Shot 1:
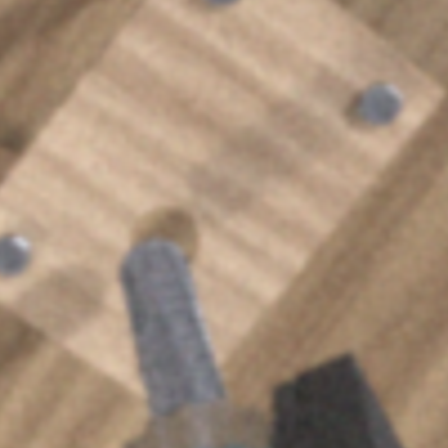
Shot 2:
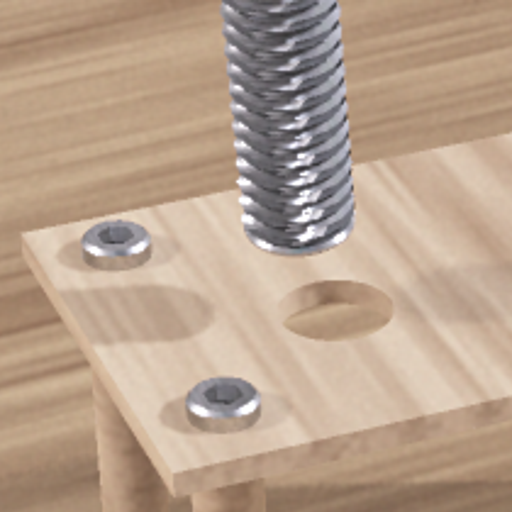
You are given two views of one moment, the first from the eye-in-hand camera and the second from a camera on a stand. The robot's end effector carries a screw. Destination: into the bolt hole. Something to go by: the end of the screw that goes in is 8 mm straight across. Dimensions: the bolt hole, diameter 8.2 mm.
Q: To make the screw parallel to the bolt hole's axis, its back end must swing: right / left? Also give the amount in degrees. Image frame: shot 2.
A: Right, 3°

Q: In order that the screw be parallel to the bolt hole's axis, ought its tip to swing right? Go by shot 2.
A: No

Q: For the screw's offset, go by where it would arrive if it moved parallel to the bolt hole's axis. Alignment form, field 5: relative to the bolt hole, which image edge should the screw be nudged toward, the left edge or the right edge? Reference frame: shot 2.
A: Right edge

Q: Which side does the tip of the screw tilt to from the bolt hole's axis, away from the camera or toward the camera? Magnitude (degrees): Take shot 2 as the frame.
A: Away, 4°

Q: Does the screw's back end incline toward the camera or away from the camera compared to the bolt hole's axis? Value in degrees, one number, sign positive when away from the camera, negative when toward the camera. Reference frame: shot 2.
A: -4
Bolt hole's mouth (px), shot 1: x=165, y=239
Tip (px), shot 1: x=153, y=269
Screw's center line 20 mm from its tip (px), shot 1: x=176, y=358
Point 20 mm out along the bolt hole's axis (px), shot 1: x=187, y=308
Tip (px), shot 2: x=299, y=227
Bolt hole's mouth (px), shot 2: x=335, y=310
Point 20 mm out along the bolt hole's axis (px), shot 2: x=327, y=49
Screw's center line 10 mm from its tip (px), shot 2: x=288, y=102
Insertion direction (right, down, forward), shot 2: [0.01, 0.79, 0.62]
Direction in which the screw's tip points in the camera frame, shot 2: [0.05, 0.74, 0.67]
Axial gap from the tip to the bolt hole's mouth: 7 mm
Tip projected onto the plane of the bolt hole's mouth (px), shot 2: x=302, y=309
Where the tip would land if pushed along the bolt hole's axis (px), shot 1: x=147, y=248
